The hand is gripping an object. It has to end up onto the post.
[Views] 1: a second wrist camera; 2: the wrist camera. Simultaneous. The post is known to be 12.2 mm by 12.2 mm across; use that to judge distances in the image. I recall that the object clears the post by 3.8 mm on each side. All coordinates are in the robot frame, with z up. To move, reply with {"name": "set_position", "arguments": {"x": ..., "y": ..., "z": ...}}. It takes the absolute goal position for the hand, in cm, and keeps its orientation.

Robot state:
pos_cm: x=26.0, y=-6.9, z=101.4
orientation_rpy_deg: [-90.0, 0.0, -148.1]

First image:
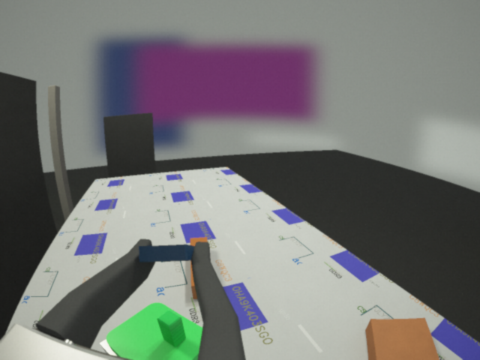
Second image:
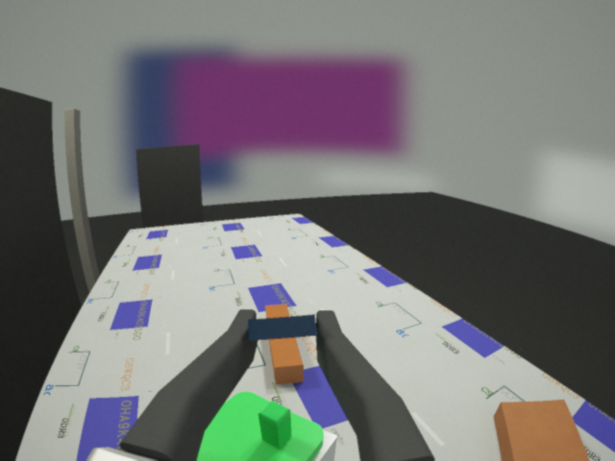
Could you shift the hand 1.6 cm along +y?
{"name": "set_position", "arguments": {"x": 26.0, "y": -5.3, "z": 101.4}}

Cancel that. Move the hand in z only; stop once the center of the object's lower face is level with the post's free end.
{"name": "set_position", "arguments": {"x": 26.0, "y": -6.9, "z": 96.7}}
